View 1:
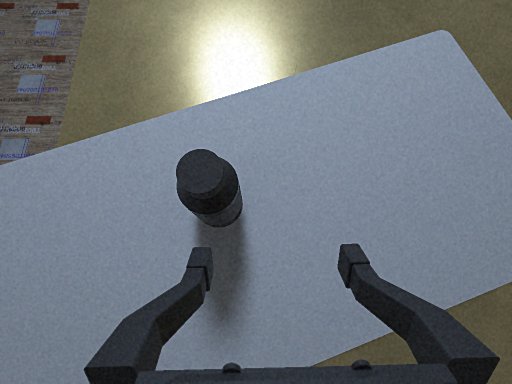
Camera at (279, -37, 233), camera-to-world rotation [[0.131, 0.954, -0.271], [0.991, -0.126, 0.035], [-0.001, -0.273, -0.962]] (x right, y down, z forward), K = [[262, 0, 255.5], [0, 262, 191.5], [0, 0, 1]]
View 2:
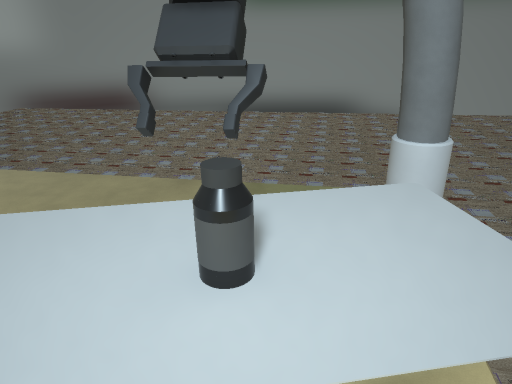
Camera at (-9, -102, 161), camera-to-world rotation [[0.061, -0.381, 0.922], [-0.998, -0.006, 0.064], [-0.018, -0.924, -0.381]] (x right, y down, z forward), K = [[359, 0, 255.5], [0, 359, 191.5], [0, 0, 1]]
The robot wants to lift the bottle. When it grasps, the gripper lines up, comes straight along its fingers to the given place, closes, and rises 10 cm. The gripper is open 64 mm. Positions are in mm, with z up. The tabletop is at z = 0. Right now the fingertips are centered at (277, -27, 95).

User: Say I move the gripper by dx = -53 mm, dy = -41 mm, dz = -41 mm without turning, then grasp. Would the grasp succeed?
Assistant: Yes

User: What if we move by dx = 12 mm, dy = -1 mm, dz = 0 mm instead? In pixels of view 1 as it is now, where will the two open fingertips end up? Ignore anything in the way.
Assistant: (213, 284) and (342, 281)

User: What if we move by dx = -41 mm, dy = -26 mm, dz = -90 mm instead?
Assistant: (195, 218) and (268, 216)

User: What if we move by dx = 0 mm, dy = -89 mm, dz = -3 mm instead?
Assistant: (37, 283) and (164, 280)

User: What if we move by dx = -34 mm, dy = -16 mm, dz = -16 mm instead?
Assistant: (185, 205) and (292, 203)

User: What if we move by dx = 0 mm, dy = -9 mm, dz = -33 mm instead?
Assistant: (206, 262) and (308, 259)

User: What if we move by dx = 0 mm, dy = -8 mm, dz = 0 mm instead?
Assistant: (197, 261) and (323, 258)

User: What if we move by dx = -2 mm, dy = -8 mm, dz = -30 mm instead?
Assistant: (206, 259) and (310, 256)

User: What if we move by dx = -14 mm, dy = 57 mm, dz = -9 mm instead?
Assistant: (314, 220) and (427, 218)
